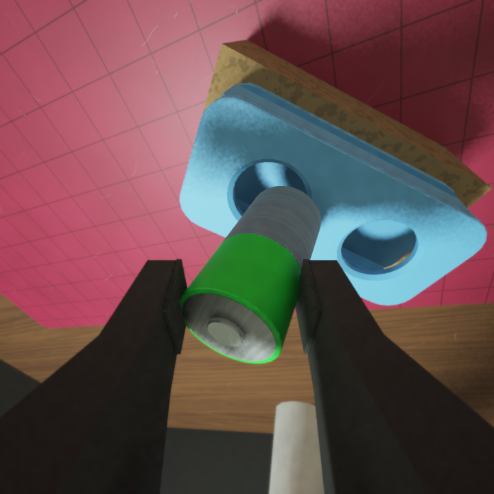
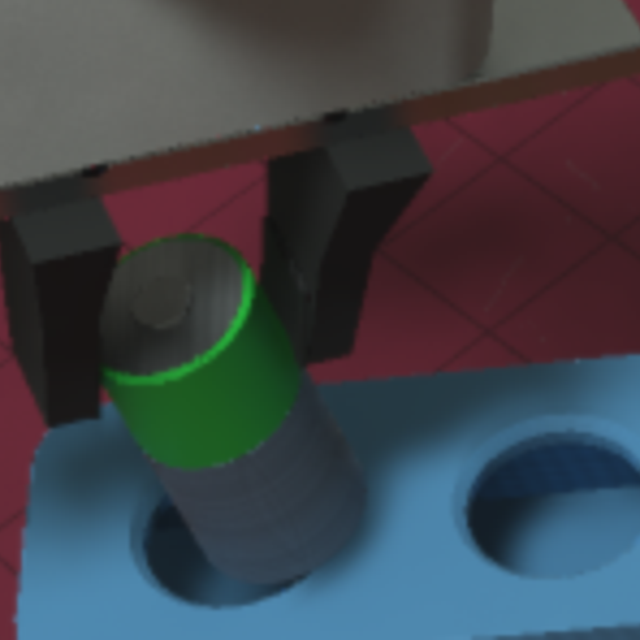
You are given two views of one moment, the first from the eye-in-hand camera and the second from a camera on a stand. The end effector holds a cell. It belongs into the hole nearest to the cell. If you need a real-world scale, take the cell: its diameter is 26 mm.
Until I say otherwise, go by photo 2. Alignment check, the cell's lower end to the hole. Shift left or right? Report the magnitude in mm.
left, 7.5 mm

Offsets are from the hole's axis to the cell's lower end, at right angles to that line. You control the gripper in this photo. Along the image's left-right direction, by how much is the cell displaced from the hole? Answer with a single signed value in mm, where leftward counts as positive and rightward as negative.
-7.5 mm

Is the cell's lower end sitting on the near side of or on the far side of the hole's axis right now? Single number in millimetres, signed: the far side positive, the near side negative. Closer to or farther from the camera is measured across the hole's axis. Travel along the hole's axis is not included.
-3.2

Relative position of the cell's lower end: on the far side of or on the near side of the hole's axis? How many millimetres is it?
near side, 3.2 mm

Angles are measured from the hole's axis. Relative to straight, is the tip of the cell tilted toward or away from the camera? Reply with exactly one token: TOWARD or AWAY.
AWAY

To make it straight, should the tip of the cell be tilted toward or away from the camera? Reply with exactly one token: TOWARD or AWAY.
TOWARD

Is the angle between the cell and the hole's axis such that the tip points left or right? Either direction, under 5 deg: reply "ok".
right

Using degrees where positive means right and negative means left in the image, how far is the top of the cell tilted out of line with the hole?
-11°
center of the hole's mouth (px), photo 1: (268, 200)
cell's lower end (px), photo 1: (285, 218)
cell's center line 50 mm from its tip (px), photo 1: (226, 330)
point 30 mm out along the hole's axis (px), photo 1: (256, 253)
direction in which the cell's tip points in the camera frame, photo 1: [0.37, -0.59, 0.72]
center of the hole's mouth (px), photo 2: (234, 524)
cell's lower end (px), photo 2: (283, 510)
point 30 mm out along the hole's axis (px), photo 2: (201, 387)
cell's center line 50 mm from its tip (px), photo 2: (164, 306)
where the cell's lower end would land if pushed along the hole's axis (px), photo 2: (287, 527)
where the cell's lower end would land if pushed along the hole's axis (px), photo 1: (285, 212)

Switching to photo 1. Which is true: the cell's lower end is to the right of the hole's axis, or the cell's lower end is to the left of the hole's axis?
right

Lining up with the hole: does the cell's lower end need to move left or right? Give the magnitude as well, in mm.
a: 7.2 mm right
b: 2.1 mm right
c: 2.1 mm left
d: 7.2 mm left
d

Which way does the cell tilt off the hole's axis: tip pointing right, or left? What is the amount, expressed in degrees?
right, 11 deg
